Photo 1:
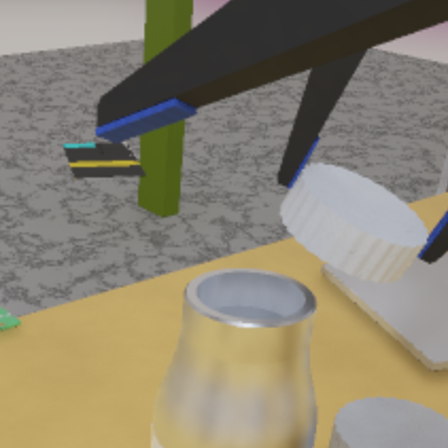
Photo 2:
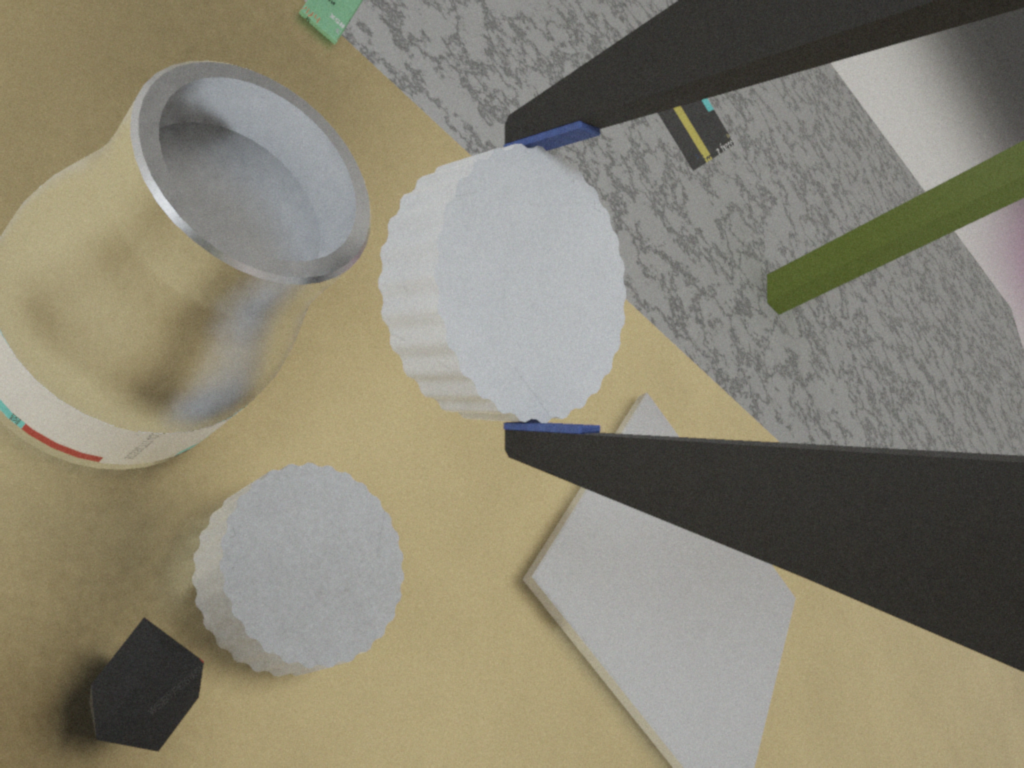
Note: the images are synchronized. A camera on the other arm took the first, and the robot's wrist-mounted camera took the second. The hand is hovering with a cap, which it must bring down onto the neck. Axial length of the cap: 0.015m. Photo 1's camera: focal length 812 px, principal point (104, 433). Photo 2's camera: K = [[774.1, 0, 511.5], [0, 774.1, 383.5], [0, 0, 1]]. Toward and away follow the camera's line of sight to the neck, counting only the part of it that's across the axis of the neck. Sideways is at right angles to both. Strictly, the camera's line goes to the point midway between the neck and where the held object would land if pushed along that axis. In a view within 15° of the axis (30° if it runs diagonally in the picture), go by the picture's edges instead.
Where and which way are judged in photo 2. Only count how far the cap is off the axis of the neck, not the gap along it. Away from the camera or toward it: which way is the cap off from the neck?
away

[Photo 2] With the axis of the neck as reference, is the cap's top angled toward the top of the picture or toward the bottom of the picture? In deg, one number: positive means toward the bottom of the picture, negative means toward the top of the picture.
+16

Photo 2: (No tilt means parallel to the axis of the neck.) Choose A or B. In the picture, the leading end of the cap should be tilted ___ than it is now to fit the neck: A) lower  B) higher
A

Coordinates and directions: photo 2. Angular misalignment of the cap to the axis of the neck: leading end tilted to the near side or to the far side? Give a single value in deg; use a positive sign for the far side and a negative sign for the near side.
+15
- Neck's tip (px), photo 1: (250, 294)
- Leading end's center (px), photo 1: (341, 239)
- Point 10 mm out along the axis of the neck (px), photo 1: (253, 266)
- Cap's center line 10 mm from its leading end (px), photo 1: (357, 215)
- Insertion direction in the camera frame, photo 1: [-0.01, 0.81, 0.58]
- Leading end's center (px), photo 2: (485, 292)
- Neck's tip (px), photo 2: (266, 168)
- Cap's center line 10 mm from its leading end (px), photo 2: (522, 287)
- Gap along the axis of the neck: 9.1 mm
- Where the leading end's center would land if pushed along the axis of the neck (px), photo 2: (455, 312)
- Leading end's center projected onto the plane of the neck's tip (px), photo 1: (336, 263)
